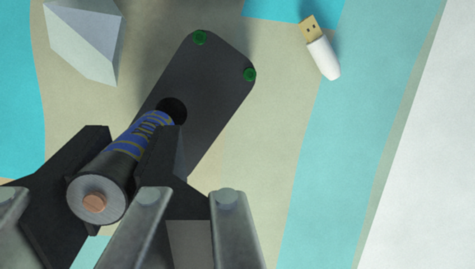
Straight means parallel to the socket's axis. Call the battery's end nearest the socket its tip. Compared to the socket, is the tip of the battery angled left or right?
Right.

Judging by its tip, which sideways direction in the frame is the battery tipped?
Right

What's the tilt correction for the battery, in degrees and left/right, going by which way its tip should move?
3° left

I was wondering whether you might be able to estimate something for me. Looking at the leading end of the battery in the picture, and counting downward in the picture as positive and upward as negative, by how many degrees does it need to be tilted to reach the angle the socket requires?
+3°

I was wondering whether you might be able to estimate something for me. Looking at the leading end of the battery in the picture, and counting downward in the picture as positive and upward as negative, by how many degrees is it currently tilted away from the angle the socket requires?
-3°

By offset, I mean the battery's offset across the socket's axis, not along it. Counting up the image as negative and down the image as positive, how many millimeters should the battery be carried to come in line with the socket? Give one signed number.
+2 mm
